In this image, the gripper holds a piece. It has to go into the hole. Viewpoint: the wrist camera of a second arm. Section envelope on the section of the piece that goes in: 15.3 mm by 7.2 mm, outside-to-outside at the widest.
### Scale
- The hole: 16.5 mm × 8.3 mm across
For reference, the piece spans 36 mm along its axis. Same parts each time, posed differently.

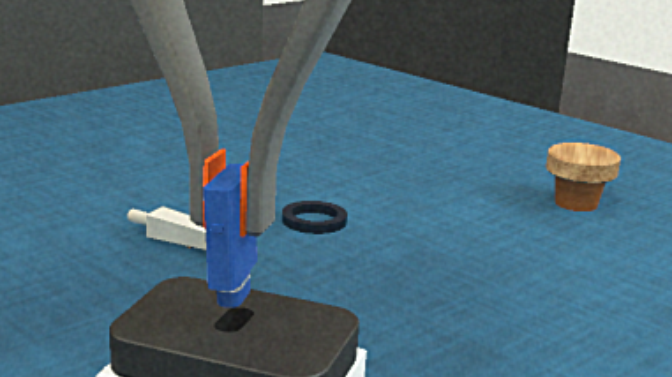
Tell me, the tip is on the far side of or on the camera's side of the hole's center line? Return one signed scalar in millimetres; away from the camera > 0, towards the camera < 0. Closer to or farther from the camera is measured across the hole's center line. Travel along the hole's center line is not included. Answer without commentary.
-0.3

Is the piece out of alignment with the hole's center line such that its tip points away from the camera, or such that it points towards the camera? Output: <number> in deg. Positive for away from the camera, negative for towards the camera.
-1

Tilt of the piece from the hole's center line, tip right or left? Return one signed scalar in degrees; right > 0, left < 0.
3
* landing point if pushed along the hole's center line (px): [233, 319]

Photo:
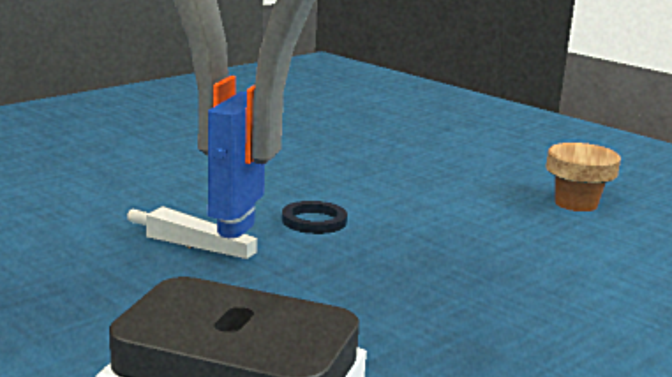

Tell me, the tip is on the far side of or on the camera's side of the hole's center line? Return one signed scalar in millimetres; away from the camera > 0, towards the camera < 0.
0.0

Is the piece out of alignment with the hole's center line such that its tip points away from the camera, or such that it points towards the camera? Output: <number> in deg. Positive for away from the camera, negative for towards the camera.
0

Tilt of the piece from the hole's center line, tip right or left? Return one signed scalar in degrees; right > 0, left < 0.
0
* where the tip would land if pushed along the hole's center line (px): [234, 319]

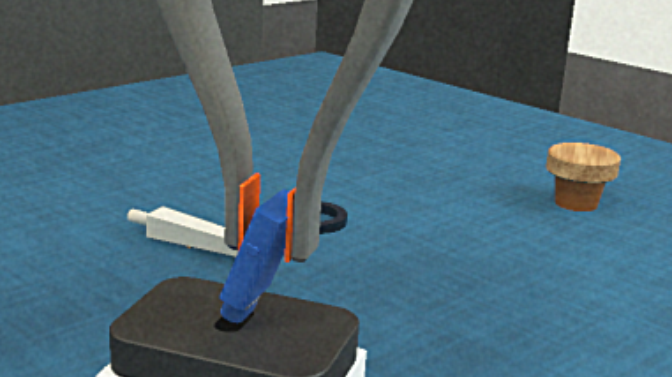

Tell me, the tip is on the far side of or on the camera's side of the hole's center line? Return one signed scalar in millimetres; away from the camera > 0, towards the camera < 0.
2.4

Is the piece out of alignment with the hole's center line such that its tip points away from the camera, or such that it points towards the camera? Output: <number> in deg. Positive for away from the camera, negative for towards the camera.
4

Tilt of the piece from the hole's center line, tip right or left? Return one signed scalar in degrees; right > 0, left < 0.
-19
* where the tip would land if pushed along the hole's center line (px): [236, 315]

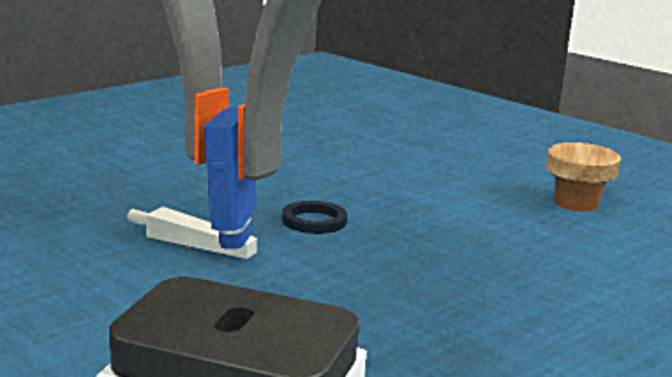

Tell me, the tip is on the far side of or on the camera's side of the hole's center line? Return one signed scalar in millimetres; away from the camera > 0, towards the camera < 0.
4.9

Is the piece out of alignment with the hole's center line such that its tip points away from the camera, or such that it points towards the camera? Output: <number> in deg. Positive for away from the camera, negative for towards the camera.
-3

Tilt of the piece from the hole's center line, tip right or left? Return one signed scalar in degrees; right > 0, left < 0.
4
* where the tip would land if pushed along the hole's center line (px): [234, 311]

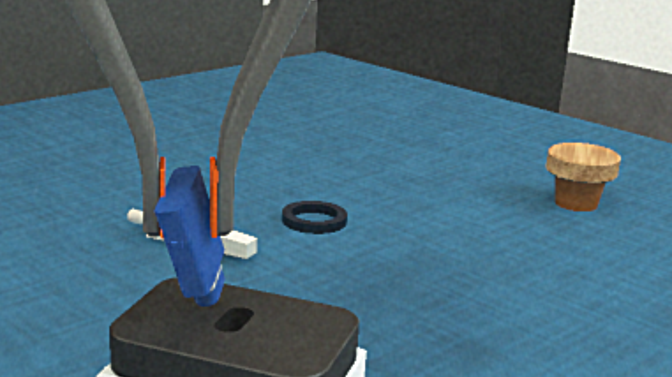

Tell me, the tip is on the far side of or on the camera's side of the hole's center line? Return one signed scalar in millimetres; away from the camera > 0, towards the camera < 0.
9.5

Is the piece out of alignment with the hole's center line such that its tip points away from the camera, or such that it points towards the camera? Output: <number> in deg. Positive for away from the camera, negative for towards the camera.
10

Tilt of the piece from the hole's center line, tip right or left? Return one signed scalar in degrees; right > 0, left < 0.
15
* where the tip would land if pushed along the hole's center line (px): [210, 304]

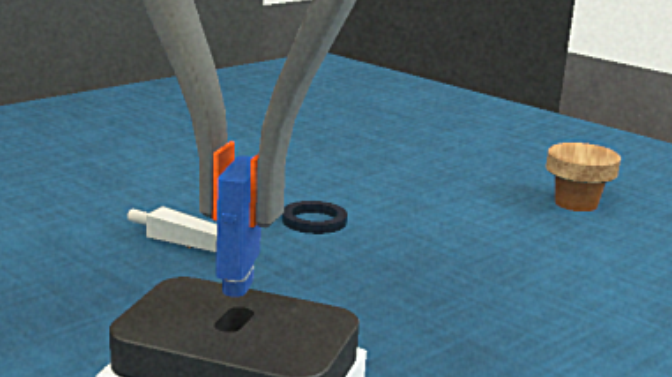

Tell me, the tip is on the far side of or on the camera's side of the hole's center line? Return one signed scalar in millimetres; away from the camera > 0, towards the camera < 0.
6.2

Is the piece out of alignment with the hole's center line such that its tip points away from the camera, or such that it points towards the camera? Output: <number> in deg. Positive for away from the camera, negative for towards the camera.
-1

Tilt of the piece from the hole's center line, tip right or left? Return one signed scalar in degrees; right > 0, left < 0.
0
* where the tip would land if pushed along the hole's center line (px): [237, 309]

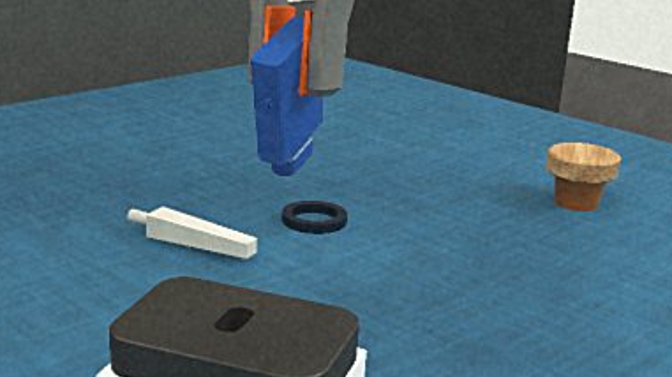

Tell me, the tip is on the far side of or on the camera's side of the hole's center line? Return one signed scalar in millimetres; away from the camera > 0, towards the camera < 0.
-5.1

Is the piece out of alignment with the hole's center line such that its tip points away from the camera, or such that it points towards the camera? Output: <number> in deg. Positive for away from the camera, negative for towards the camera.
18

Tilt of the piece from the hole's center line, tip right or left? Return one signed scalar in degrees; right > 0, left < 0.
5
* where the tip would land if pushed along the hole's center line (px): [285, 329]

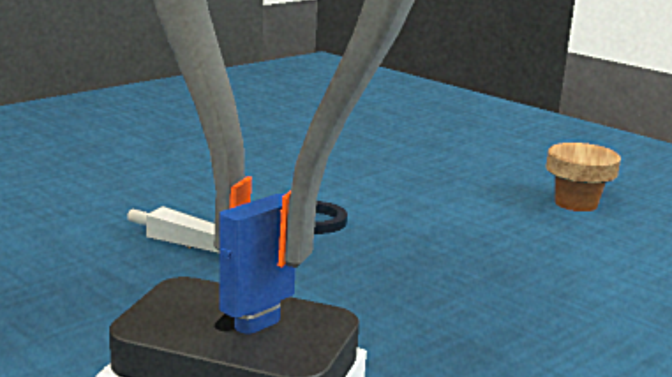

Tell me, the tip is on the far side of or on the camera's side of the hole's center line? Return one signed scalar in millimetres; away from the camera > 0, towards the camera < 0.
-2.8

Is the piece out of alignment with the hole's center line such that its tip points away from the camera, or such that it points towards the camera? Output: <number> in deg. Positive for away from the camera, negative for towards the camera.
0

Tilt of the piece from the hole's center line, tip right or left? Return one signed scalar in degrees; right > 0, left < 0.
1
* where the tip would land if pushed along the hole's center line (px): [257, 324]
